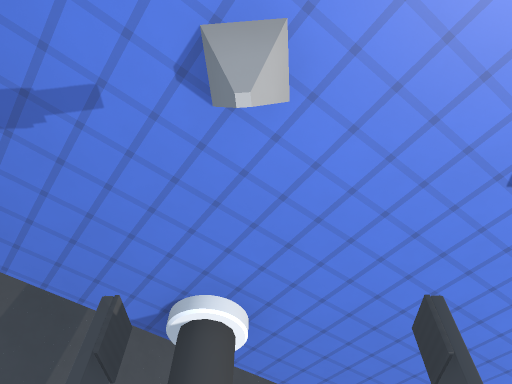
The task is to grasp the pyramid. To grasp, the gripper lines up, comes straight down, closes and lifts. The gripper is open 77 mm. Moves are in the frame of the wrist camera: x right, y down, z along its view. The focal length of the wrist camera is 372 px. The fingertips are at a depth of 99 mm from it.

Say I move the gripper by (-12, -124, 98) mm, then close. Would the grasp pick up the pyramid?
No

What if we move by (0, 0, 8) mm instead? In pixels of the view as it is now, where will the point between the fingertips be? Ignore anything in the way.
(269, 302)
